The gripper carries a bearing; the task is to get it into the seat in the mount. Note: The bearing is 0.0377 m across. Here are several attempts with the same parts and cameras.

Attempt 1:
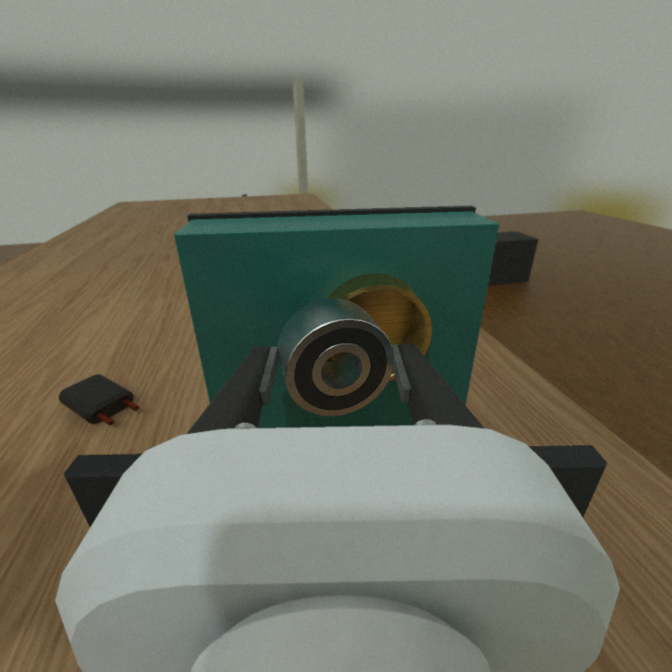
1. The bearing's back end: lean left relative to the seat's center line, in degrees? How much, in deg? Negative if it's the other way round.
-10.6

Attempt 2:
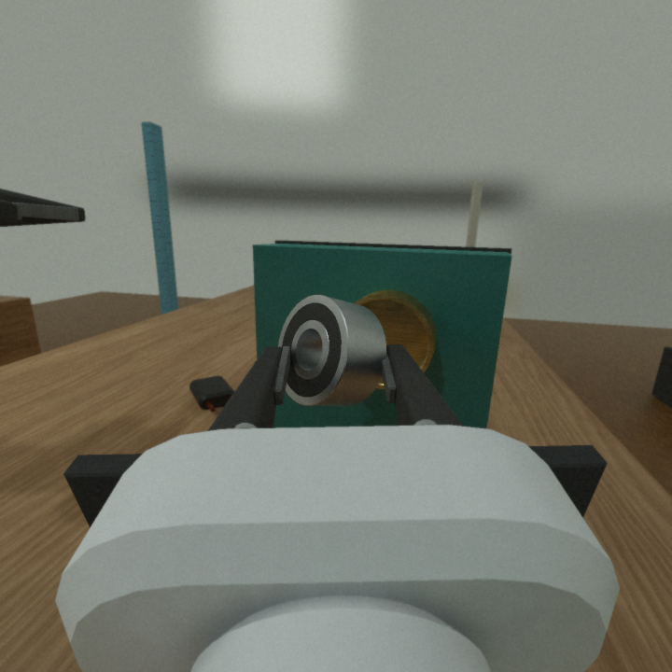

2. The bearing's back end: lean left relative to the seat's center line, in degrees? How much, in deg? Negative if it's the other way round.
28.6

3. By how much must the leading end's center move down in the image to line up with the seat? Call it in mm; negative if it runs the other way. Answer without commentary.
3.1

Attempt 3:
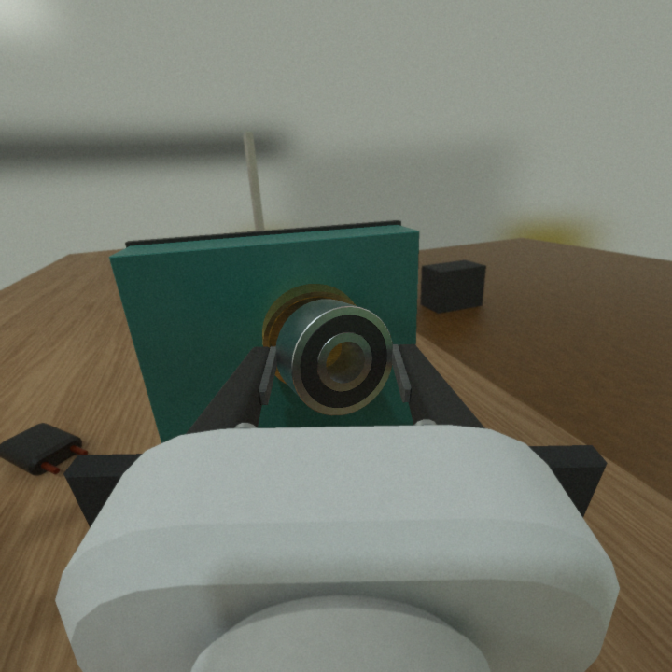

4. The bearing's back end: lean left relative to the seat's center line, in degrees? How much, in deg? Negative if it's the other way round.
-15.4

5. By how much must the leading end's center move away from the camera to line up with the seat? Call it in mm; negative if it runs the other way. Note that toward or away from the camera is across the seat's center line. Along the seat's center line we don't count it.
1.8

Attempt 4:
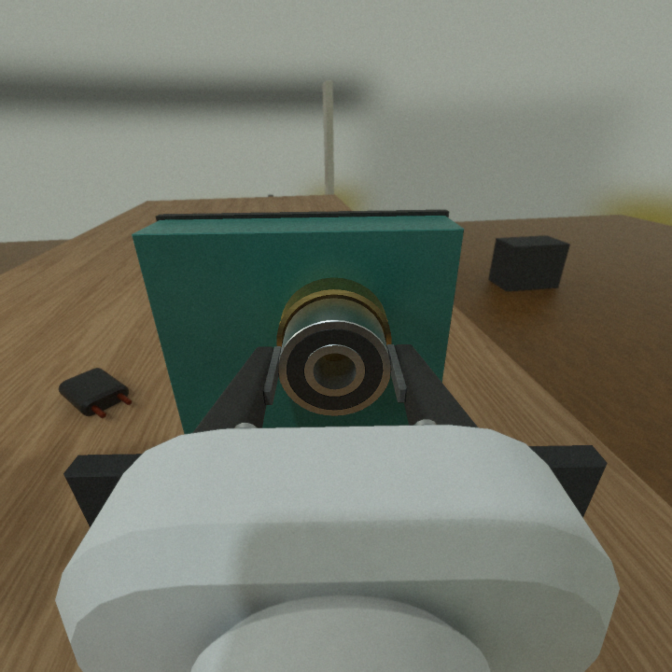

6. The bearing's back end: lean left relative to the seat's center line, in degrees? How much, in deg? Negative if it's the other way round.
0.0

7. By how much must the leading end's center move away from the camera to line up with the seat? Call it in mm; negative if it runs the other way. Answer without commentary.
0.0

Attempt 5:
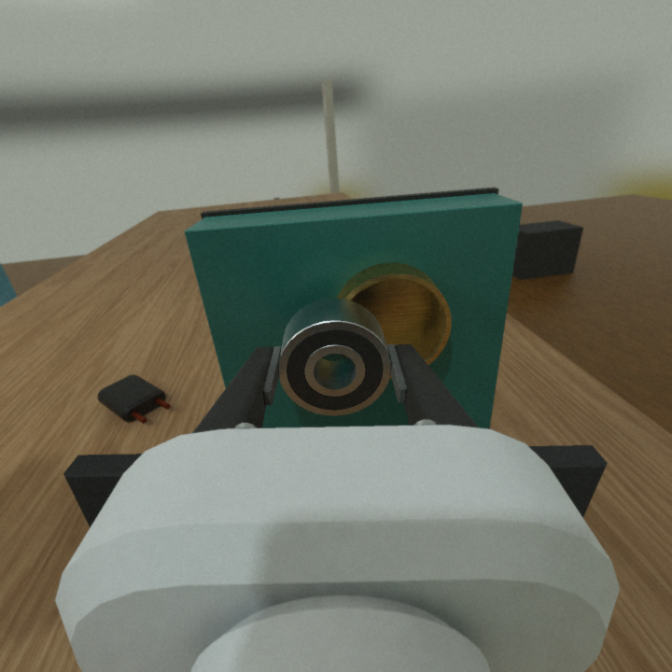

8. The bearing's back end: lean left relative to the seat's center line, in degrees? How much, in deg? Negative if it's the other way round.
-0.9

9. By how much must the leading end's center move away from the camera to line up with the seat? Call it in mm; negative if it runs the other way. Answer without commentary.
-2.1

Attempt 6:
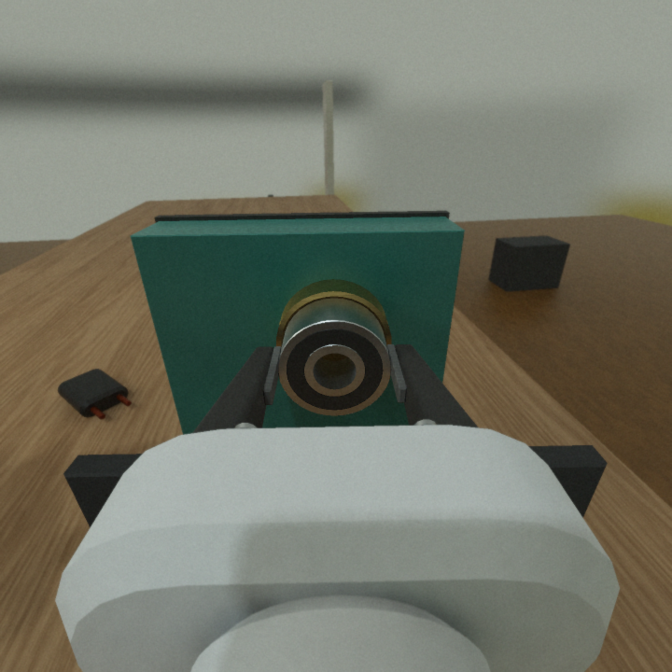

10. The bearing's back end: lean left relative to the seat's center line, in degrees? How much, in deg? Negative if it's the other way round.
0.0

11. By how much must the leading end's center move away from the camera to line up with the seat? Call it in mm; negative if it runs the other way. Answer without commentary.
0.3

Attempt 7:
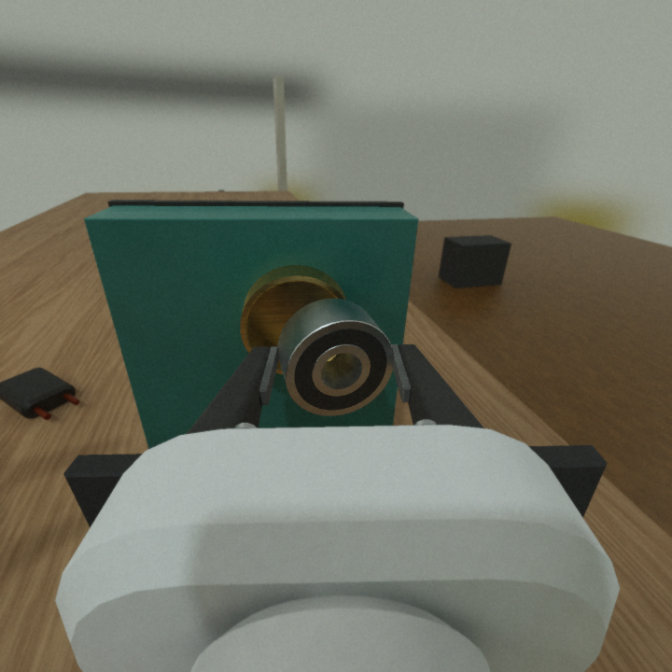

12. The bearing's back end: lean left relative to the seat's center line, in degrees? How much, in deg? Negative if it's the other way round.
-8.4

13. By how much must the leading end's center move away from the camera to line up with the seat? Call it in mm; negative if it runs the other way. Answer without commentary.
-4.2

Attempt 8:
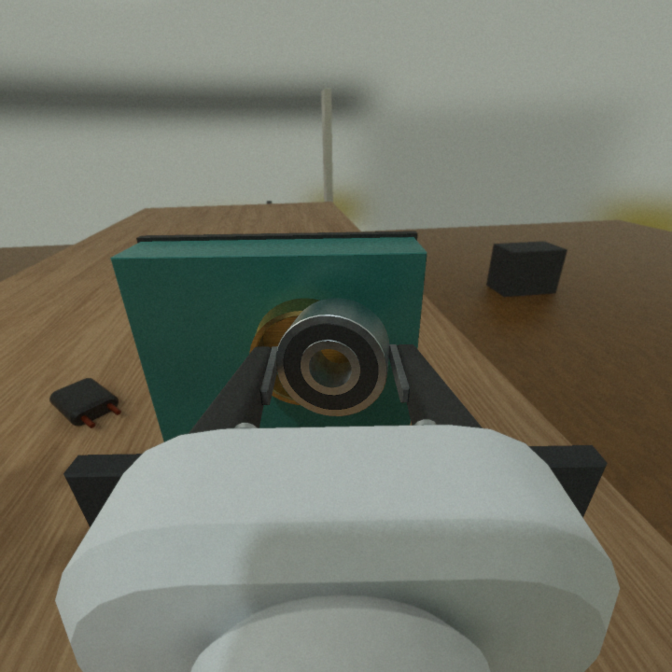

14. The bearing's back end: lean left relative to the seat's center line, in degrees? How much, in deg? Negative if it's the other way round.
10.7

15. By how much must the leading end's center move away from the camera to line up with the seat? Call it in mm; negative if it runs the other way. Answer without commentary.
9.4
